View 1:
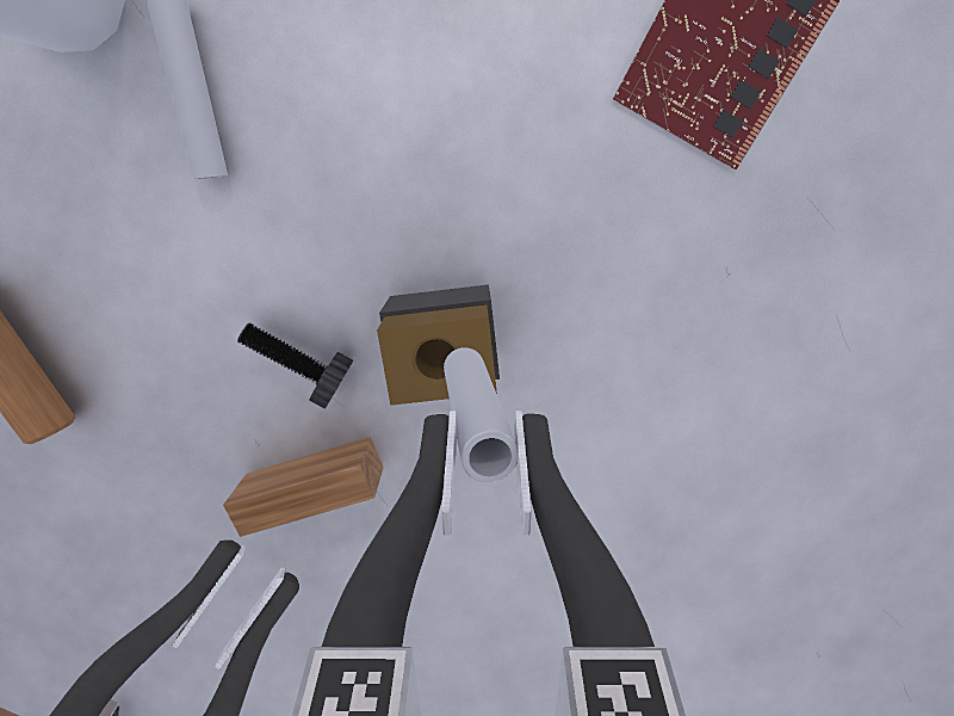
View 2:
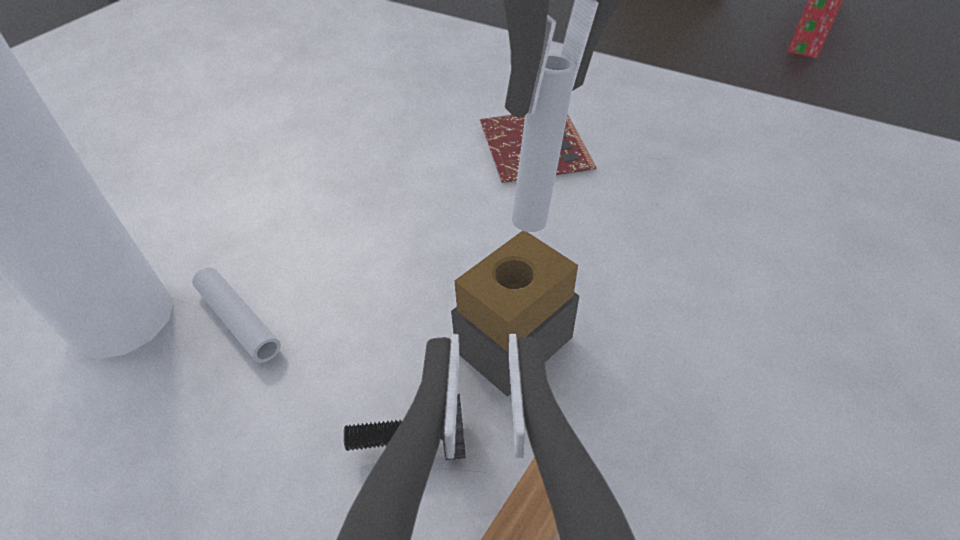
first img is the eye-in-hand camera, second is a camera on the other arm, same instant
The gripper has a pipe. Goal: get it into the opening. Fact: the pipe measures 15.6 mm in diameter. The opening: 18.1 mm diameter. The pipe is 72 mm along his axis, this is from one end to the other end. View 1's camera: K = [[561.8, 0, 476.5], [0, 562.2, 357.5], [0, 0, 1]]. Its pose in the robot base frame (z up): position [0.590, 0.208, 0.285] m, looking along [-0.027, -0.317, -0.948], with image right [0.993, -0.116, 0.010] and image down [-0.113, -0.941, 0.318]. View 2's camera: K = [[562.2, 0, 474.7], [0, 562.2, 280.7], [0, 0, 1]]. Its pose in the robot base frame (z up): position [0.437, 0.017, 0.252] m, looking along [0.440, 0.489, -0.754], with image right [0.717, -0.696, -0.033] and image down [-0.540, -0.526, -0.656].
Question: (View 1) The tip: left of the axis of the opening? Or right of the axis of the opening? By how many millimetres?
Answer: right, 11 mm
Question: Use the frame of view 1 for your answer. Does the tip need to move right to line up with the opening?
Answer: no
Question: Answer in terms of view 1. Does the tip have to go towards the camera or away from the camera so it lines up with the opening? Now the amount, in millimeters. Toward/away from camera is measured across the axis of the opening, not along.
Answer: away, 6 mm
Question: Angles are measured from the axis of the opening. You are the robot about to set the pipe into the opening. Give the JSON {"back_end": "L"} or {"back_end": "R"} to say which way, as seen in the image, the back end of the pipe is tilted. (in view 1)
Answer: {"back_end": "R"}
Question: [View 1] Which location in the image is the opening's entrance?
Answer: [436, 360]
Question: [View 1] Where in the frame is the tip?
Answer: [464, 366]
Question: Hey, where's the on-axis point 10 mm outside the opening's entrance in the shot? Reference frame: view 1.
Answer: [435, 368]
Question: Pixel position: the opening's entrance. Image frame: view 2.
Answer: [514, 272]
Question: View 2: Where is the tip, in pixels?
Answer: [529, 220]
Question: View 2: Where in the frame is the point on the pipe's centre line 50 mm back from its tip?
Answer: [545, 119]
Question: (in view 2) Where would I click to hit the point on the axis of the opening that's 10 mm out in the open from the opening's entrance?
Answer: [514, 257]
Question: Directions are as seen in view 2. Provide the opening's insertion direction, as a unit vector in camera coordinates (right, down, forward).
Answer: [0.03, 0.66, 0.75]
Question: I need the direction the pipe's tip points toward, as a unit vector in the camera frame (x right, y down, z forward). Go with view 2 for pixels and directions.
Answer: [-0.06, 0.70, 0.71]
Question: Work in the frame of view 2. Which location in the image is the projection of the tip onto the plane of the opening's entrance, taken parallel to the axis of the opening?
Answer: [527, 254]
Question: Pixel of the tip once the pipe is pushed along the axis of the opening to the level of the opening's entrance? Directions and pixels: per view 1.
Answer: [464, 349]
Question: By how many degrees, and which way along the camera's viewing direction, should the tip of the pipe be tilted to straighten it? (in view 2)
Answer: 4° away from the camera
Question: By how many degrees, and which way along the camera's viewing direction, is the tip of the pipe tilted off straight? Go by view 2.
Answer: 4° toward the camera
